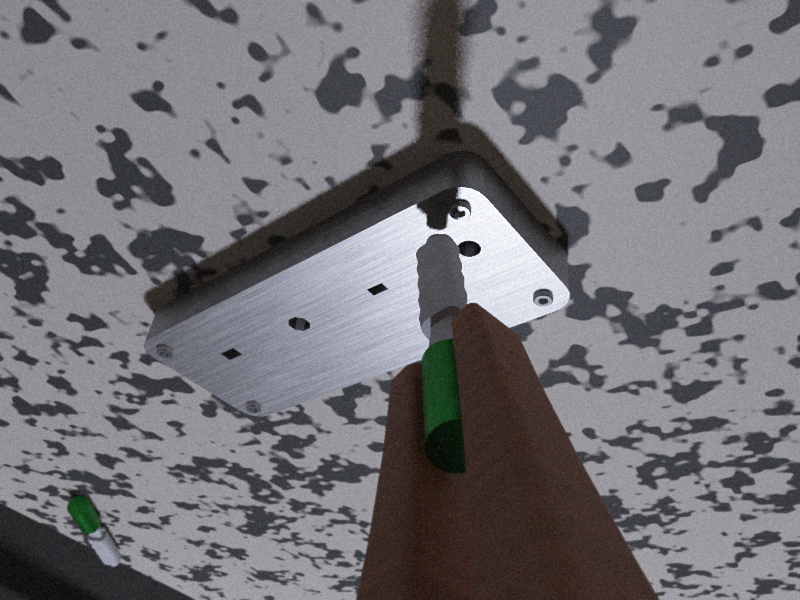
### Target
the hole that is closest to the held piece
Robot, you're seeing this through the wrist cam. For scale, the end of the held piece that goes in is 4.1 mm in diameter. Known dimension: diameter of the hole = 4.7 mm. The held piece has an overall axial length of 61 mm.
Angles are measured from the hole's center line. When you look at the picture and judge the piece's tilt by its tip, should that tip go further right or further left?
The tip should go further right.

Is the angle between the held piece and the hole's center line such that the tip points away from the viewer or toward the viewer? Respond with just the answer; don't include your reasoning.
away

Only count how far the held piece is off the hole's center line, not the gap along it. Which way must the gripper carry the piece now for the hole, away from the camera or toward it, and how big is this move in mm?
Away from the camera, 4.0 mm.

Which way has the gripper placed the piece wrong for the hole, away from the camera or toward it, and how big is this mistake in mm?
Toward the camera, 4.0 mm.

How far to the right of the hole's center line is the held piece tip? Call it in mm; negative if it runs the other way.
-6.3

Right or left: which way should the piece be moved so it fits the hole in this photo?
right
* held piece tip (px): (436, 243)
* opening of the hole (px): (469, 248)
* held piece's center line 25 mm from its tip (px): (443, 304)
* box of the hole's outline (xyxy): [457, 240, 481, 256]
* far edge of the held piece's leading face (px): (436, 253)
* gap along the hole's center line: 2.9 mm
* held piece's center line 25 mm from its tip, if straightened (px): (426, 350)
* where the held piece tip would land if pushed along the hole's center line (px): (437, 232)
